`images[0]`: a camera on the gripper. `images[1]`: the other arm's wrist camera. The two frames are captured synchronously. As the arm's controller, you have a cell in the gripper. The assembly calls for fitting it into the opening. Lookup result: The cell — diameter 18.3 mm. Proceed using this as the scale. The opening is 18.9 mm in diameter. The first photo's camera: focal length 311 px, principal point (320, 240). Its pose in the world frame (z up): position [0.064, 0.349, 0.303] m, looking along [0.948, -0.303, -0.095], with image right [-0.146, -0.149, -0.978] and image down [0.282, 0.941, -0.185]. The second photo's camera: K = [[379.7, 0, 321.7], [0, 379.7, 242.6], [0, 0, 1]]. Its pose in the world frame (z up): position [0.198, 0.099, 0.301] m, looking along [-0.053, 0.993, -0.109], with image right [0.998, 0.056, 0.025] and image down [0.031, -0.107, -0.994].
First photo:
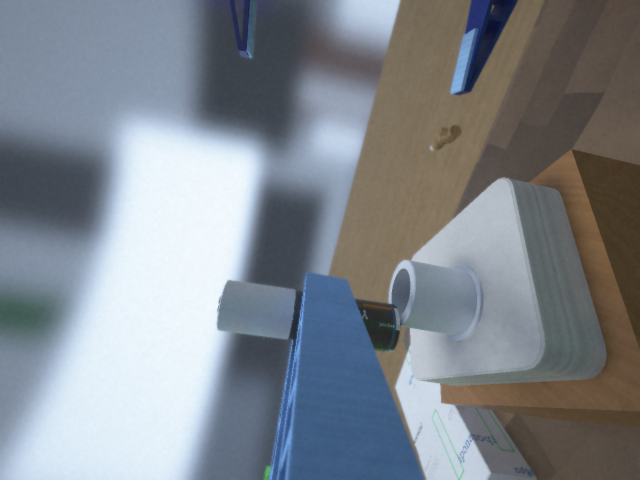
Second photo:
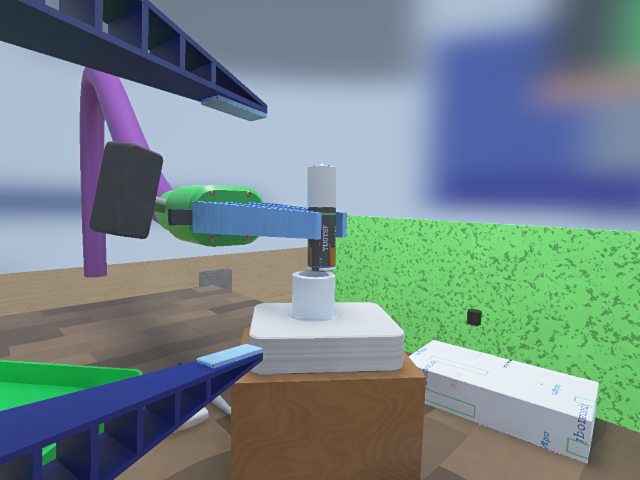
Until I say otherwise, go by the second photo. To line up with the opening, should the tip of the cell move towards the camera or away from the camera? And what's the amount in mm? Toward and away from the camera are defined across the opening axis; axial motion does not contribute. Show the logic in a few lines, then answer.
The second photo: leading end at (321, 268), opening at (313, 274)
The first photo: leading end at (391, 327), opening at (400, 292)
Let g be the gap along the axis, d the offset away from the second photo's camera, and s the offset to the right in the second photo
s ≈ 4.7 mm
In the second photo it looks 3.5 mm out along the axis: 0.98 g + 0.19 d = 3.5
In the first photo it looks 14.3 mm across the axis (down is positive): 0.97 d + 0.25 s = 14.3
Solving: g = 0.9 mm, d = 13.5 mm
Answer: Towards, 13.5 mm
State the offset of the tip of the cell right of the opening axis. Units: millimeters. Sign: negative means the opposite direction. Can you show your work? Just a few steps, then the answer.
Leading end at (321, 268), opening at (313, 274)
Gap along the axis ≈ 1.0 mm
Pushed straight in, it lands at (321, 270)
Its miss has a component of 7.5 px right
Scale that way ≈ 1.59 px/mm
Offset = 7.5 / 1.59 = 4.7 mm
Answer: +4.7
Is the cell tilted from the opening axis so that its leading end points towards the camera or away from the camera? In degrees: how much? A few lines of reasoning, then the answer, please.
If it were straight, the cell would be seen about 80° from end-on
It's seen about 82° from end-on
Its tail end leans 82 - 80 = 2° away from the camera, so its leading end points towards the camera
Answer: Towards, 2 degrees
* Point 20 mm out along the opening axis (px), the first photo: (351, 283)
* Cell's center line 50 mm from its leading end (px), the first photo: (263, 310)
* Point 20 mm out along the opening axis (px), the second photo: (314, 241)
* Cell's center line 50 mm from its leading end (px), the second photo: (321, 190)
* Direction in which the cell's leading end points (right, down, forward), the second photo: [0.00, 1.00, 0.08]
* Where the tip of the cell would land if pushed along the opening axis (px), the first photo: (393, 328)
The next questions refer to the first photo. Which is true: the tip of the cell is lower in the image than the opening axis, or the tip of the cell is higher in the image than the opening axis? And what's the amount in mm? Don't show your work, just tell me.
Lower, 14.2 mm
